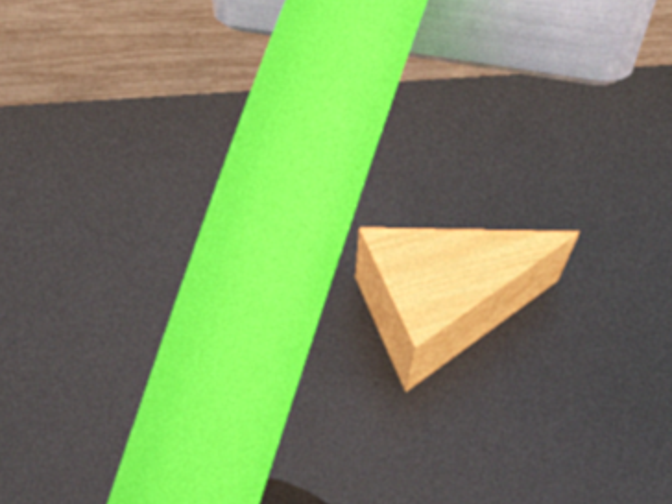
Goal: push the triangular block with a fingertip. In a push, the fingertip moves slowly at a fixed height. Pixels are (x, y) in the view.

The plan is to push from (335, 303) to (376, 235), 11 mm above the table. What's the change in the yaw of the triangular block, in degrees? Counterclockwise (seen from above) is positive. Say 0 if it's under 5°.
-24
